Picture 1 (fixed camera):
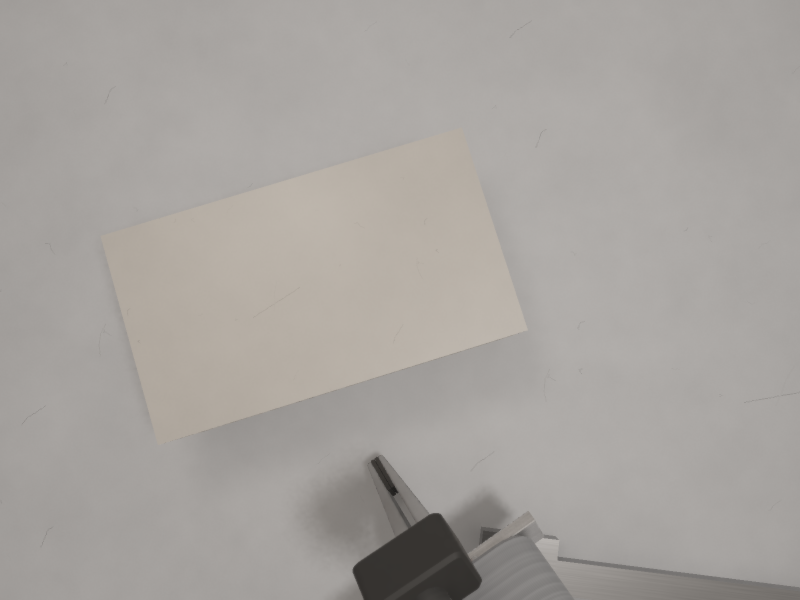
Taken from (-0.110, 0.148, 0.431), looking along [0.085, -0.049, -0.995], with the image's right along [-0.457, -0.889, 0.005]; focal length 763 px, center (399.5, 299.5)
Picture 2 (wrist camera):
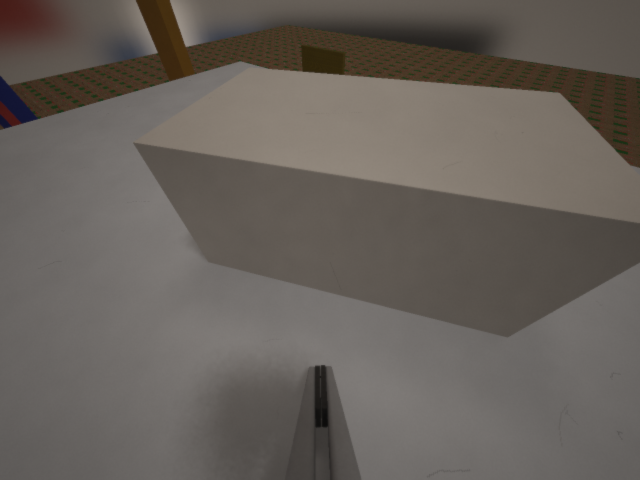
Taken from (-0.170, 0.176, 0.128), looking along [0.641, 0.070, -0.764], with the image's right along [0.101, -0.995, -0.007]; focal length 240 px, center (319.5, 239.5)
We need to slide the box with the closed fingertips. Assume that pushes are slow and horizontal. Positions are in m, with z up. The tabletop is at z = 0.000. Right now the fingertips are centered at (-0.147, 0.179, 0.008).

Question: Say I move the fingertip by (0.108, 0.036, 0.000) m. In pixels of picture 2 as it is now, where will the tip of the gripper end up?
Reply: (287, 205)

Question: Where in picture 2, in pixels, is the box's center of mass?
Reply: (363, 187)

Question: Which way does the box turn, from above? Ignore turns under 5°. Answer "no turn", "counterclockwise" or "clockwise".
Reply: clockwise
